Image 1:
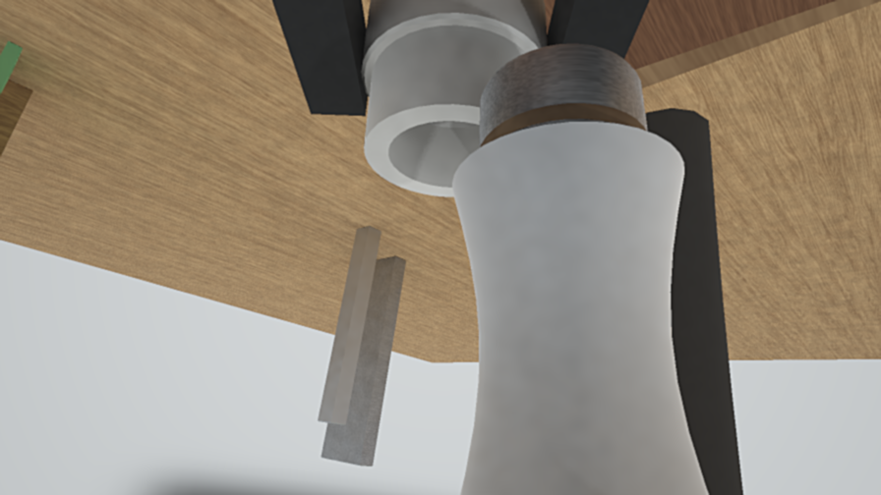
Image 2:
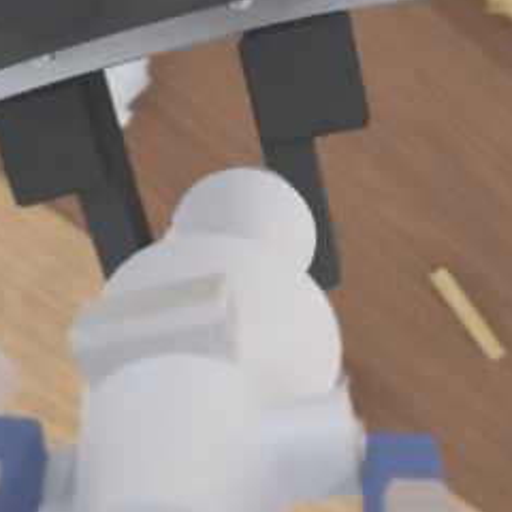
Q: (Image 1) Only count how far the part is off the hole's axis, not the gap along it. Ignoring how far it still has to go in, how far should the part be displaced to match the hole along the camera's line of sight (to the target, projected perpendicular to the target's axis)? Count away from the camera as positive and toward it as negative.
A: +15.2 mm
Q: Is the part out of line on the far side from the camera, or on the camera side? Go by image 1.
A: On the camera side, 15.2 mm.
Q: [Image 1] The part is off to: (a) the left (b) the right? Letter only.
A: b
